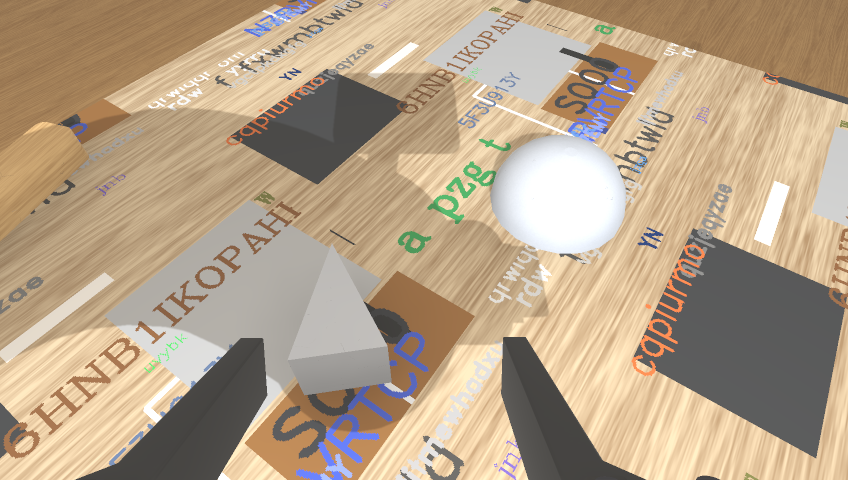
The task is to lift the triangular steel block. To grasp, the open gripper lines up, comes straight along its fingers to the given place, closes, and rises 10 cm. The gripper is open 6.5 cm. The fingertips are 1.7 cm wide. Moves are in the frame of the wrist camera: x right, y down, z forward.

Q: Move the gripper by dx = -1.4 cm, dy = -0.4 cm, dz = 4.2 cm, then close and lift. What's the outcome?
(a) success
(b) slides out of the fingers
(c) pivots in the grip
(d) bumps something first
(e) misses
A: a

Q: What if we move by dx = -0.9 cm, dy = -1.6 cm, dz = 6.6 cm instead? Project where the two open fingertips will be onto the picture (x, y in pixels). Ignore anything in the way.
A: [295, 287] and [455, 286]

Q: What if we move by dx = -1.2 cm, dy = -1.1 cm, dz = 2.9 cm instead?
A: [256, 312] and [452, 312]

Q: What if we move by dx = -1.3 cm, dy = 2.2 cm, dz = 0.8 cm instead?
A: [229, 436] and [453, 435]
